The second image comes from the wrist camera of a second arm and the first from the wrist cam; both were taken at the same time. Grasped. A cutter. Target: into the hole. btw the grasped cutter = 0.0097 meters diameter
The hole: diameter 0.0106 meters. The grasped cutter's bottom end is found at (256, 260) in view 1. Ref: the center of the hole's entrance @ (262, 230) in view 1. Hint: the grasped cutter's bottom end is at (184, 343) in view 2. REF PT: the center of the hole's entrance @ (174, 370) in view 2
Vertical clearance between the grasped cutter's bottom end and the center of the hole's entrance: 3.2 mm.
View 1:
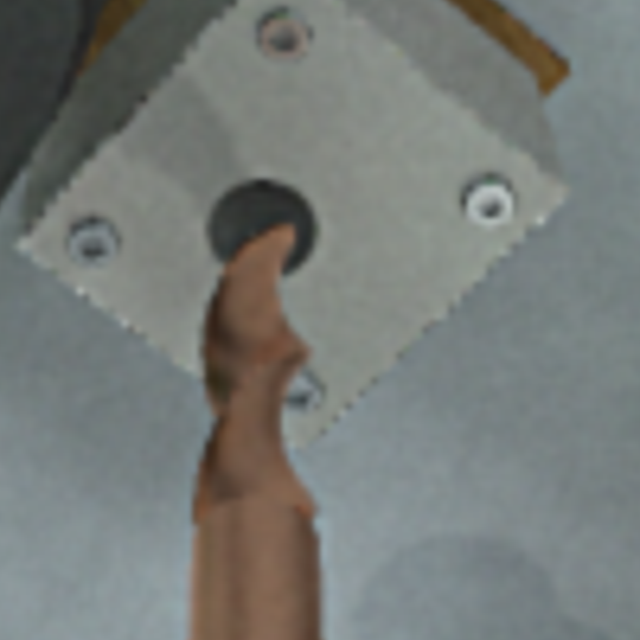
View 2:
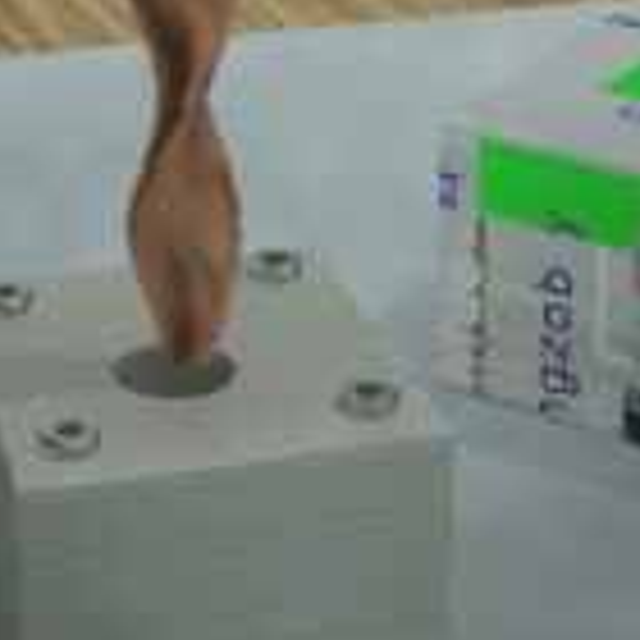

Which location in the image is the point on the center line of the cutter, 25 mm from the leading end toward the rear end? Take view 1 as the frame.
(256, 396)

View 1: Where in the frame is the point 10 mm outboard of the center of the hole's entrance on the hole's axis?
(262, 279)

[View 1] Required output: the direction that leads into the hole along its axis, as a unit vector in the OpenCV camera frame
[0.00, -0.60, 0.80]

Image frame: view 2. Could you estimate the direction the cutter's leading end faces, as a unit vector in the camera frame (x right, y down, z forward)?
[0.01, 0.93, 0.36]

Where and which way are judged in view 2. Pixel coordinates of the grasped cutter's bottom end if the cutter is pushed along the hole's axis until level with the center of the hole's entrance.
(185, 377)

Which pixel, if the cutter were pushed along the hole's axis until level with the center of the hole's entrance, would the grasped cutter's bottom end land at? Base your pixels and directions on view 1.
(256, 245)

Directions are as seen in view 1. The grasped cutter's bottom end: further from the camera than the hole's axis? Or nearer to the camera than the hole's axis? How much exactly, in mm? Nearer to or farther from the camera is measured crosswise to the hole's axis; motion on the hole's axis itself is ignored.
1.5 mm further

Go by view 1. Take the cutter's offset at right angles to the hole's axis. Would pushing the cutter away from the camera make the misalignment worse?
Yes

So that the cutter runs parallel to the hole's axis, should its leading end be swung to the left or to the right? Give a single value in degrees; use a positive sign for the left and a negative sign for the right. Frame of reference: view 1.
0

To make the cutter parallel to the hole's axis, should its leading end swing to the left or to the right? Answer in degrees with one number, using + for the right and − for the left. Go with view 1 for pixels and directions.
0

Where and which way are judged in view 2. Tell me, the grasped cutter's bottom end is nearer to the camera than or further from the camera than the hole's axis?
Nearer
